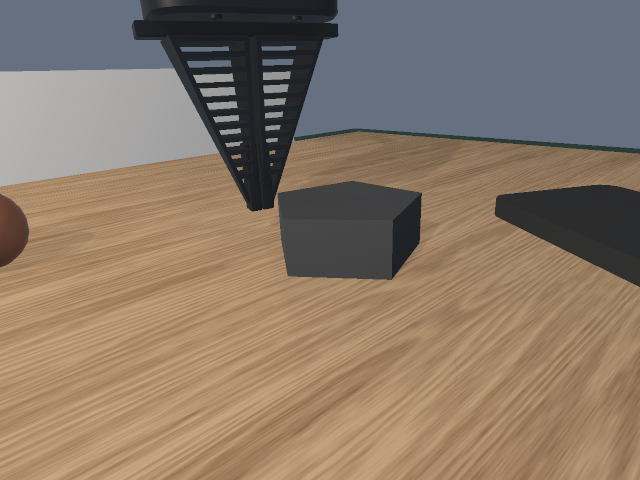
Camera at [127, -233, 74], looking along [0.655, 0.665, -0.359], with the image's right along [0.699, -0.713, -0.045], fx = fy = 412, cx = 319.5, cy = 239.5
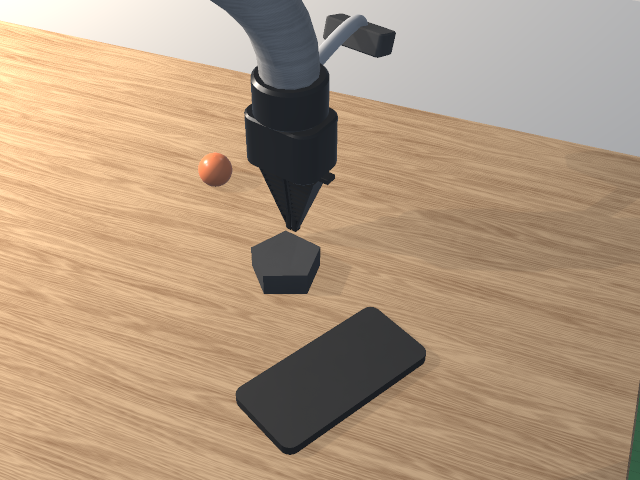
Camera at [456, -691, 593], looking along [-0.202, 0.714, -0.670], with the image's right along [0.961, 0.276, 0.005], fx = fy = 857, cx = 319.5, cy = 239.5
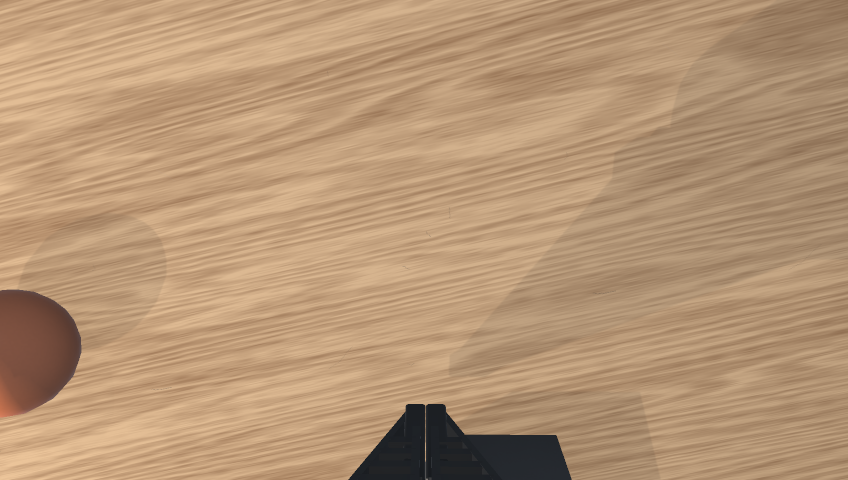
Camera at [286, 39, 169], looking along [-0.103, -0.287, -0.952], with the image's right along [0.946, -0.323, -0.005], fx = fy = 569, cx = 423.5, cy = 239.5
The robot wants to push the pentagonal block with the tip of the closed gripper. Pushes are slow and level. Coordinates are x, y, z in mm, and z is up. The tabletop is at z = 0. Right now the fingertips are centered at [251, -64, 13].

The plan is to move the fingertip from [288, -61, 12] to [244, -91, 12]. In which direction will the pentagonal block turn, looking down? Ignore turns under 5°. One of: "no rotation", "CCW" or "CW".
CCW
